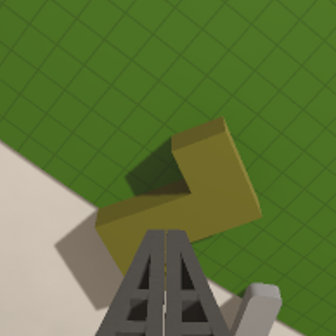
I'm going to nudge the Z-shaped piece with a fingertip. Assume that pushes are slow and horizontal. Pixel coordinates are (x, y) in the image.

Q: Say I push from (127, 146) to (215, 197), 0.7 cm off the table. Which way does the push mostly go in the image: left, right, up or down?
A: right

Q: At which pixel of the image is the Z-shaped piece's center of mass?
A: (177, 213)

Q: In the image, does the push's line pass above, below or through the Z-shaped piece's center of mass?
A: Above it

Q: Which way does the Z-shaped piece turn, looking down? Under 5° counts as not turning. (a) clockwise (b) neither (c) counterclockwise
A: a
